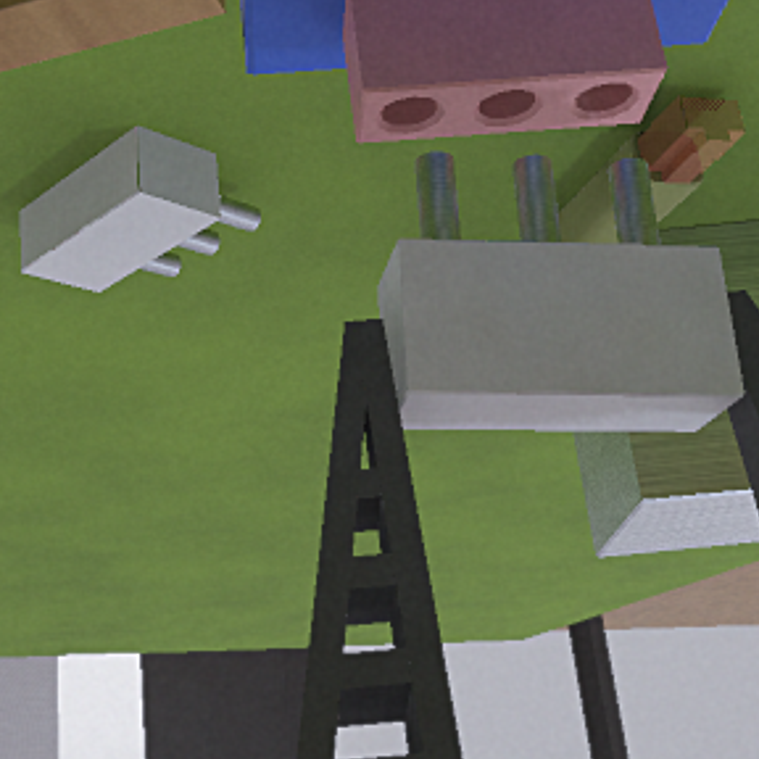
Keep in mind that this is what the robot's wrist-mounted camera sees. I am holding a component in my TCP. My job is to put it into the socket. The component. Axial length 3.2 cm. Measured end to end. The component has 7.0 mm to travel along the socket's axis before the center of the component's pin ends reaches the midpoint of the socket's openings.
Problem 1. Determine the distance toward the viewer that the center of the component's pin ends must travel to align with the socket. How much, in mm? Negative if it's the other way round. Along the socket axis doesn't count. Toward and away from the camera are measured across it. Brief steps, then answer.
Leading end at [531, 164], socket at [507, 108]
Gap along the axis ≈ 7.0 mm
Pushed straight in, it lands at [522, 114]
Its miss has a component of 8.8 px away from the viewer
Scale that way ≈ 4.09 px/mm
Offset = 8.8 / 4.09 = 2.2 mm
So: +2.2

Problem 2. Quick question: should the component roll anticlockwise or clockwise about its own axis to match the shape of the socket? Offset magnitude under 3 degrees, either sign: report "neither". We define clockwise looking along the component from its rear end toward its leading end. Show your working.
Across its leading end, its midline runs from [416, 160] to [644, 167]
Matched to the socket, that would run from [415, 166] to [648, 162]
So it's rolled about 5° clockwise
So: anticlockwise

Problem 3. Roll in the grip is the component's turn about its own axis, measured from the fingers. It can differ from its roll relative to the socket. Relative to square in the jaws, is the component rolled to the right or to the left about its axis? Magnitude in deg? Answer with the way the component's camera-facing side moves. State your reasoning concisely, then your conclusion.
Across its leading end, its midline runs from [416, 160] to [644, 167]
Square in the fingers, that would run from [415, 166] to [648, 162]
So it's rolled about 5° to the right
So: right, 5 degrees

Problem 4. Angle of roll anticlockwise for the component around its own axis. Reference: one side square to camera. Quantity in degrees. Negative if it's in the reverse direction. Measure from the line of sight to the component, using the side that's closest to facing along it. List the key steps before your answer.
Across its leading end, its midline runs from [416, 160] to [644, 167]
Square to the camera, that would run from [415, 179] to [652, 148]
So it's rolled about 19° clockwise
So: -19

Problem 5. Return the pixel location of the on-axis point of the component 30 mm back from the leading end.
[558, 400]

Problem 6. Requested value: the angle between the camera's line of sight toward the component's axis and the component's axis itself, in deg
62 degrees

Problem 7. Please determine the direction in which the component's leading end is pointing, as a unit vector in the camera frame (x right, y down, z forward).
[-0.02, -0.92, 0.40]

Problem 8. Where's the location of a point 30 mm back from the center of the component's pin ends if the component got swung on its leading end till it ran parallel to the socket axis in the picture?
[576, 398]

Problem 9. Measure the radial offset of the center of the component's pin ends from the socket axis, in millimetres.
2.7 mm
